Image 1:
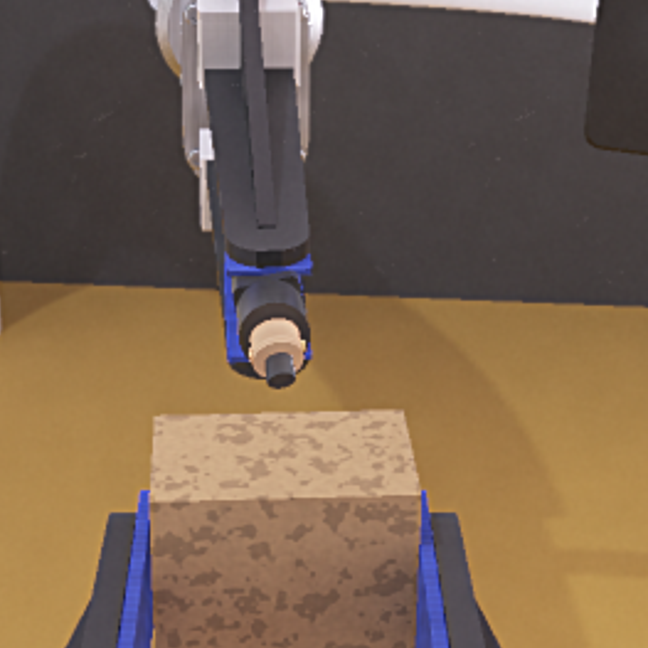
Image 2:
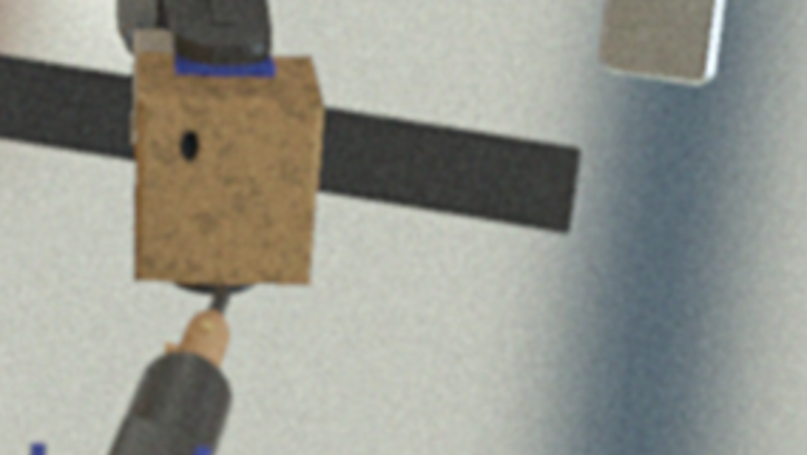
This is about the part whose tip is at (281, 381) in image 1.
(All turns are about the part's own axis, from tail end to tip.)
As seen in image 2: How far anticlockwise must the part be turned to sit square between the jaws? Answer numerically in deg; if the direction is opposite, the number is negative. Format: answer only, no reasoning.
+11
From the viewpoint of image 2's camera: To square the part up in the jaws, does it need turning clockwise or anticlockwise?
anticlockwise
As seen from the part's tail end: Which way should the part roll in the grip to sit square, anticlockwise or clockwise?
anticlockwise
